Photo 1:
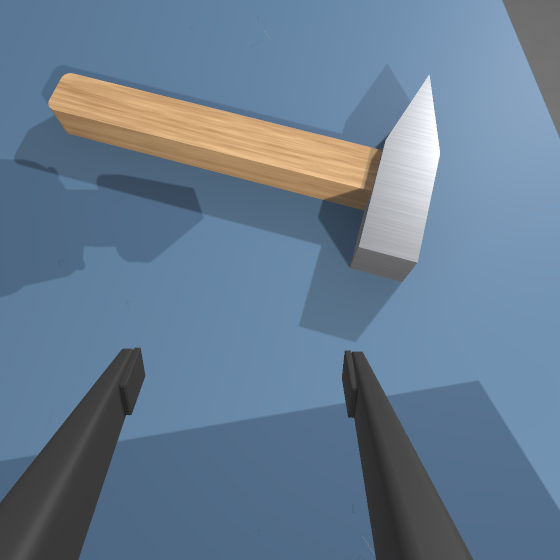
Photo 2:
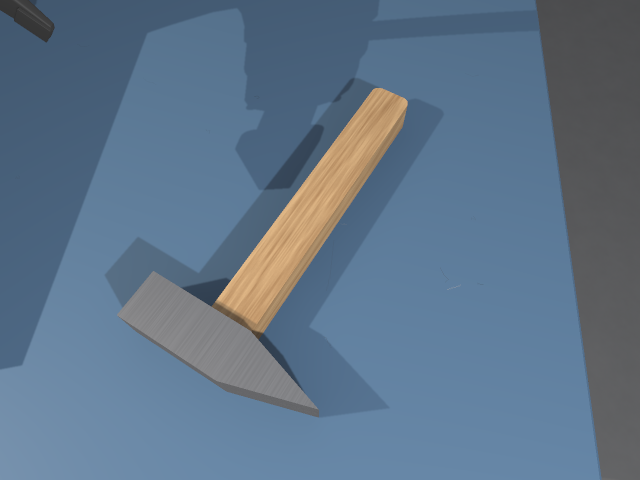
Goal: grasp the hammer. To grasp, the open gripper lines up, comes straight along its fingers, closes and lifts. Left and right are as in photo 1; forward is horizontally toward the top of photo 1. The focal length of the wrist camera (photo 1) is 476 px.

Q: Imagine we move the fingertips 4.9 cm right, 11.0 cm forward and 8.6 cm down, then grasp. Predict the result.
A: A finger hits the hammer on the way in.
